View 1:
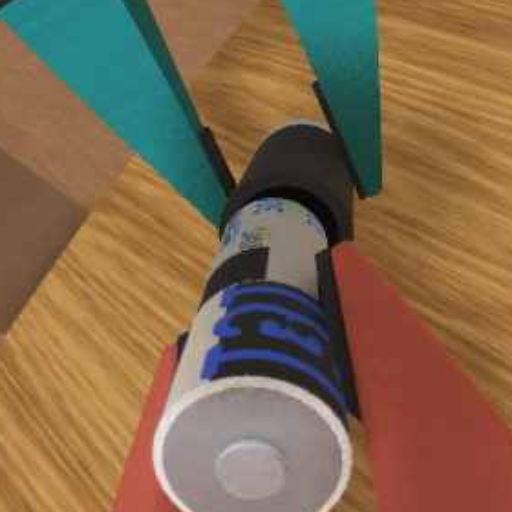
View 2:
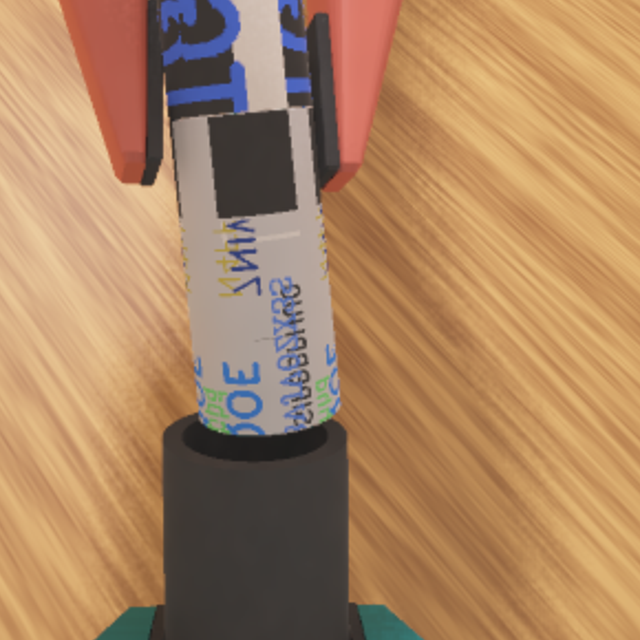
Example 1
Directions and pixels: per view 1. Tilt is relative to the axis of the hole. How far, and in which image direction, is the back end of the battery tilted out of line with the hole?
3° to the right
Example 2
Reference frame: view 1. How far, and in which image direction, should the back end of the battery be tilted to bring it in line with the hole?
3° to the left
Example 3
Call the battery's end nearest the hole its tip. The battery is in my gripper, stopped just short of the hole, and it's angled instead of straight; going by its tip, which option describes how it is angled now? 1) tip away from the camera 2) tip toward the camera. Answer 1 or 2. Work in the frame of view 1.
1
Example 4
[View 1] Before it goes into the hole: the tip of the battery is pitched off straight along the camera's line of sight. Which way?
Away from the lens
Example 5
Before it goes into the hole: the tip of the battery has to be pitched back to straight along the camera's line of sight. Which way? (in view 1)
Toward the lens
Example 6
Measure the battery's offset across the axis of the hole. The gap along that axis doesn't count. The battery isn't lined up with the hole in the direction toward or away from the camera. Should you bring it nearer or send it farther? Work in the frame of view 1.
Nearer
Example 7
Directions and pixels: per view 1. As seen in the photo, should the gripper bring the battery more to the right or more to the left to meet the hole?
It should bring it more to the right.
